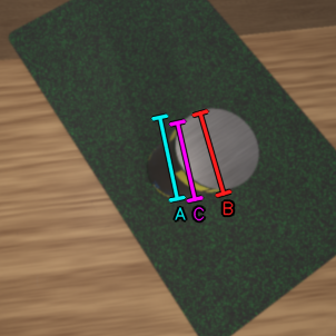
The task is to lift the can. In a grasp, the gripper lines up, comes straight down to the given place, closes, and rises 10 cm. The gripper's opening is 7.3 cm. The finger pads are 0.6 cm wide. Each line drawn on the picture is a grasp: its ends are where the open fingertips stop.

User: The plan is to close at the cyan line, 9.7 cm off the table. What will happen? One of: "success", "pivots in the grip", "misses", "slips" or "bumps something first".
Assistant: slips
